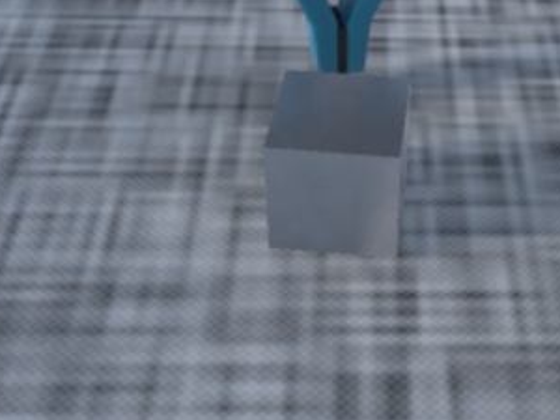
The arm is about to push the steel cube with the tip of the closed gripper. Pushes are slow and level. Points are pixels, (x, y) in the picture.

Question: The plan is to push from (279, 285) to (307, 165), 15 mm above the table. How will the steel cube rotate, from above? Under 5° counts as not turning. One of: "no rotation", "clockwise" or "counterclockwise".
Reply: clockwise
